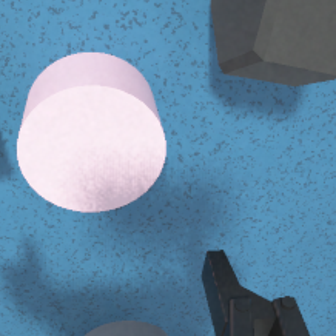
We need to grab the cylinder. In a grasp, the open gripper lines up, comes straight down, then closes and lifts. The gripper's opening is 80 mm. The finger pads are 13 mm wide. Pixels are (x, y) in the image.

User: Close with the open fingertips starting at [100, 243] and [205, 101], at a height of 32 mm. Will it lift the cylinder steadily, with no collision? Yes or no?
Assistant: No
